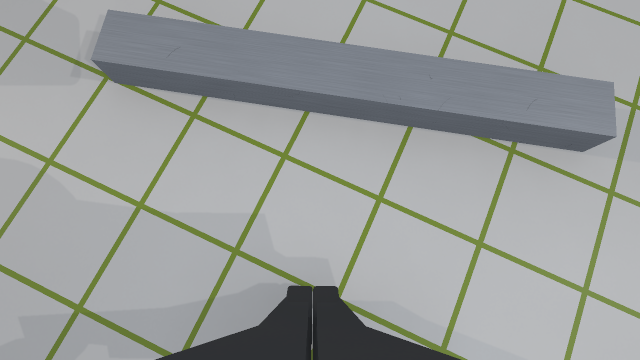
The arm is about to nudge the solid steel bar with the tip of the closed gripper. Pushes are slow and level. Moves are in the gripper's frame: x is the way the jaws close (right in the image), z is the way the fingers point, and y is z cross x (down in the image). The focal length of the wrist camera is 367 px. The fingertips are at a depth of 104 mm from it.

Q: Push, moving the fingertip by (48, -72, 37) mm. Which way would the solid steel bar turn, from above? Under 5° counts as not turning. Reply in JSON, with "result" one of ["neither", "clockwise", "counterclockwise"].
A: {"result": "counterclockwise"}

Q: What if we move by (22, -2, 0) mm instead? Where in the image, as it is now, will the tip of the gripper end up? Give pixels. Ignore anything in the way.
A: (389, 304)

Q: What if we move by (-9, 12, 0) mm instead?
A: (281, 348)
